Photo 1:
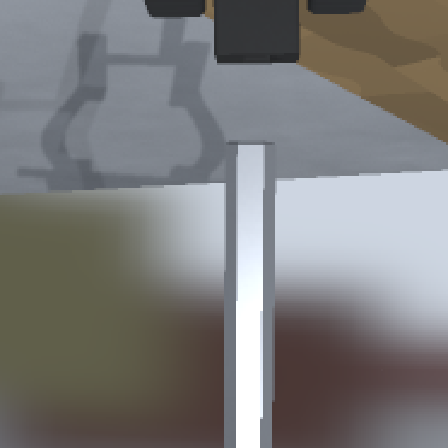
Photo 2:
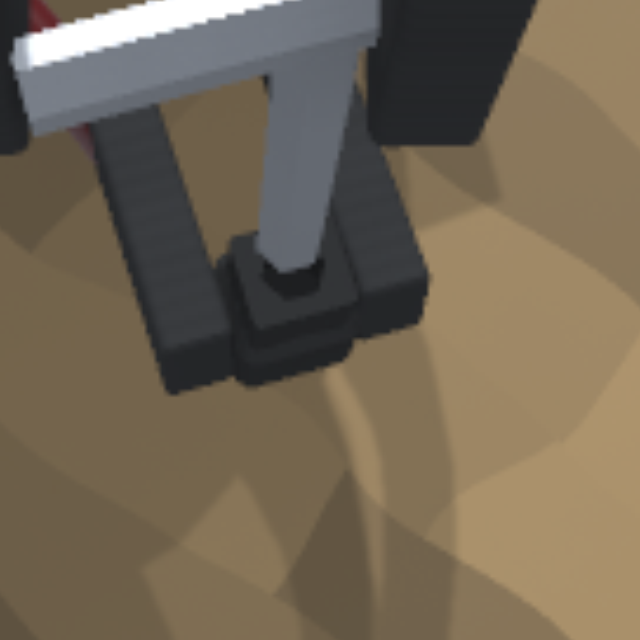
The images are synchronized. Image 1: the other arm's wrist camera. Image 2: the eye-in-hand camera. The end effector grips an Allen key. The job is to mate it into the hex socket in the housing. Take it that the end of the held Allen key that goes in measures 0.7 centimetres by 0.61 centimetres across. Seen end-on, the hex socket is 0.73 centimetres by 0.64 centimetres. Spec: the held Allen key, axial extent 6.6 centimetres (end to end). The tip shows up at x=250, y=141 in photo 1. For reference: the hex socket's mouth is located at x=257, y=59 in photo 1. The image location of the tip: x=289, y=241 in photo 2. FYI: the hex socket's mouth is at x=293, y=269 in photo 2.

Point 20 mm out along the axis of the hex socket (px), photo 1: x=260, y=200
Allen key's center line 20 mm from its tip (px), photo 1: x=249, y=283
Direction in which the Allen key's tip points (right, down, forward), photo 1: [0.01, -1.00, 0.00]
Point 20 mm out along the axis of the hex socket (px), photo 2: x=306, y=212
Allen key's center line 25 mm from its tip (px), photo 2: x=300, y=168
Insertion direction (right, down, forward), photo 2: [0.00, 0.18, 0.98]
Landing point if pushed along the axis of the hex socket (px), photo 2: x=282, y=272
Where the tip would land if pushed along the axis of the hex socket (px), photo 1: x=248, y=59

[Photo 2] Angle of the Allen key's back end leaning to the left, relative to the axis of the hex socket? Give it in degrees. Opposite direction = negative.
1

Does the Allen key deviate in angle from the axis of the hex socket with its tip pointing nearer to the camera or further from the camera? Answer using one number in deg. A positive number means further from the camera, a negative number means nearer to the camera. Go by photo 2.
2

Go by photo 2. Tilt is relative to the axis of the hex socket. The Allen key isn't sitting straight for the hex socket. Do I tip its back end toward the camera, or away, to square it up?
Away

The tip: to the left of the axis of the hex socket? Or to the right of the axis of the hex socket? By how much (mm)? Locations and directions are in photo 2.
Left, 1.0 mm

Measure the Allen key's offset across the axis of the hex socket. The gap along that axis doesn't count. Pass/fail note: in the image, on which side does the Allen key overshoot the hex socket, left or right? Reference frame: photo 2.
Left

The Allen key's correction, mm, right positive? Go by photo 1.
1.2 mm
